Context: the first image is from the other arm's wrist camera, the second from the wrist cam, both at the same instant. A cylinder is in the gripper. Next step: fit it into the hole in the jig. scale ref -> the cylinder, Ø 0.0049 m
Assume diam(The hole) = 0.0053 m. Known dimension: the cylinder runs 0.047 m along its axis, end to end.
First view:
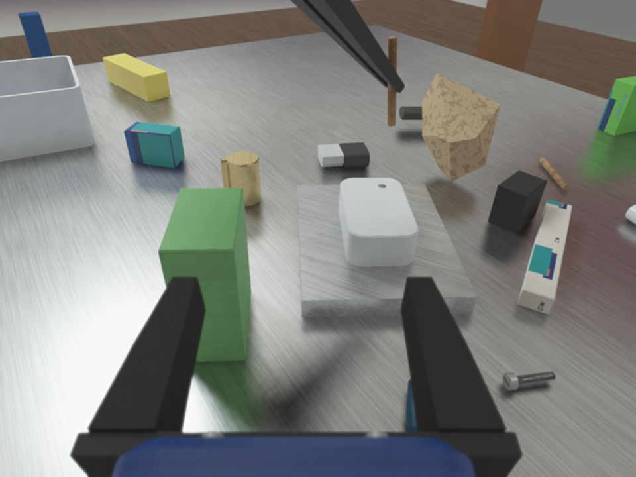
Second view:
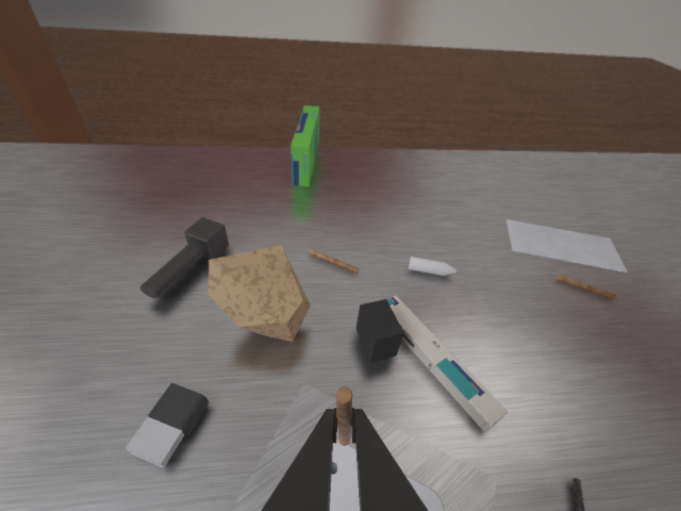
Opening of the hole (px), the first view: (382, 185)
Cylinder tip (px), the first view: (391, 125)
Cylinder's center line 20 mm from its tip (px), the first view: (391, 89)
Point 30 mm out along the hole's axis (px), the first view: (387, 141)
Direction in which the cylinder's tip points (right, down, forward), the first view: [0.07, 0.83, 0.56]
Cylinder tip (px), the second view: (344, 439)
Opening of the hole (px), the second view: (332, 467)
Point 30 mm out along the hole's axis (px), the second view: (336, 447)
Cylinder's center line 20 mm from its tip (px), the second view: (344, 423)
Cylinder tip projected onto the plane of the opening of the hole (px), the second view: (337, 469)
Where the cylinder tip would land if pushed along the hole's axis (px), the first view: (383, 188)

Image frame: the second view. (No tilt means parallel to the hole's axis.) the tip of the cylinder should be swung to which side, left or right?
left

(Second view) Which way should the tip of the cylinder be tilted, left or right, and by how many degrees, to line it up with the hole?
Left, 4 degrees

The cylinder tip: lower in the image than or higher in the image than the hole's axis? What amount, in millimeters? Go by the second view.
1 mm lower

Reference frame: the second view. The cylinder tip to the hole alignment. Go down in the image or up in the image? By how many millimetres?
1 mm up

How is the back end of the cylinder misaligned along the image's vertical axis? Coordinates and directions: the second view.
Tilted down

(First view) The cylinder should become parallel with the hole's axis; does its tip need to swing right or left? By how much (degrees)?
6° left
